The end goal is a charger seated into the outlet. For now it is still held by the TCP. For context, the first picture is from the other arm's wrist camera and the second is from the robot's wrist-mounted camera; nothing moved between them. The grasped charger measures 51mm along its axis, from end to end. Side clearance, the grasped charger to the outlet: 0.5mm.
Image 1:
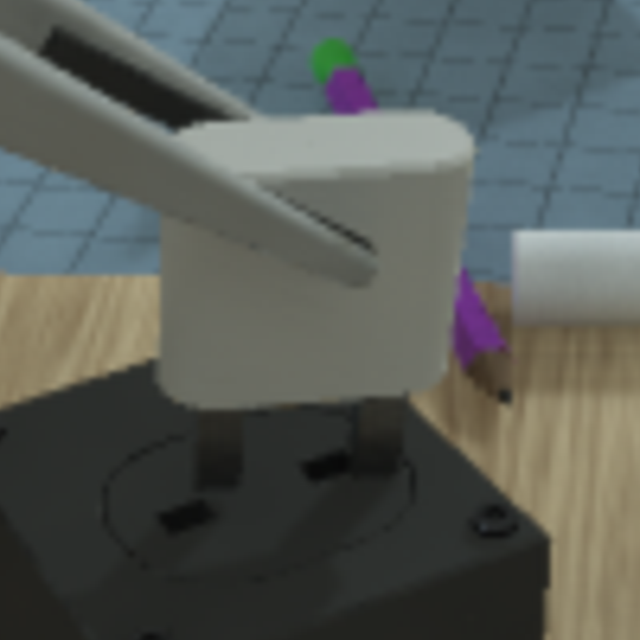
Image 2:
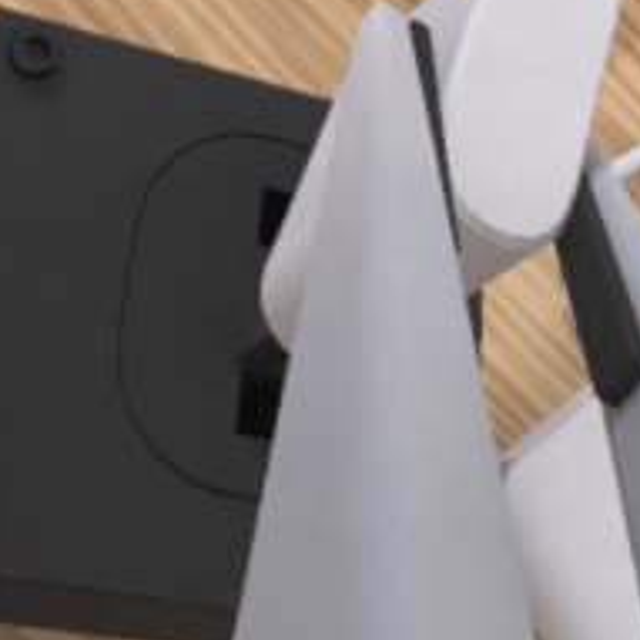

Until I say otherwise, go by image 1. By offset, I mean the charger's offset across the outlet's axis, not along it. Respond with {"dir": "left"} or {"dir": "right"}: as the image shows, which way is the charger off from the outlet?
{"dir": "right"}

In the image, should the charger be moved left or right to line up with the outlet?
Left

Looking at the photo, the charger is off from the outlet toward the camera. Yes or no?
No

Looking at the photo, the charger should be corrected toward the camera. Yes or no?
Yes

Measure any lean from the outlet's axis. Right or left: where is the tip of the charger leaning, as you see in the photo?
left

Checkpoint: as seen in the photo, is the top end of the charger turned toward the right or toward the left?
right

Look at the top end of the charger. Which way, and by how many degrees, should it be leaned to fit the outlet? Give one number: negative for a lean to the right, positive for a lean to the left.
+5°

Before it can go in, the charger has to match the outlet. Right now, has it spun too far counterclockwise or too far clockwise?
clockwise
